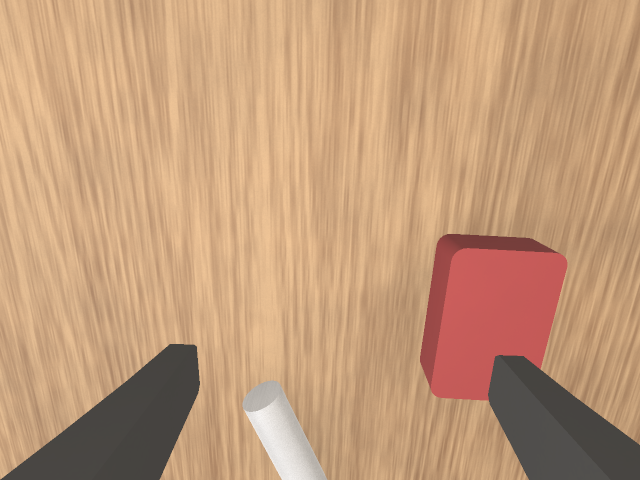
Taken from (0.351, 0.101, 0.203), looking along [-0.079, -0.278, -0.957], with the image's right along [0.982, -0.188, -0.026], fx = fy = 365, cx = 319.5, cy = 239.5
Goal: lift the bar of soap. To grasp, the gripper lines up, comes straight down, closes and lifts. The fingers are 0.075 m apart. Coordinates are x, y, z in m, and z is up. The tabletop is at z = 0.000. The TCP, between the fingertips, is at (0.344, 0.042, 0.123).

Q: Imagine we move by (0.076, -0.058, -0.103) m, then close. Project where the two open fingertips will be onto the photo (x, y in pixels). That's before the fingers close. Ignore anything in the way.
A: (421, 320) and (558, 324)

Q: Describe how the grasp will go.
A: It's held firmly, and lifts cleanly.
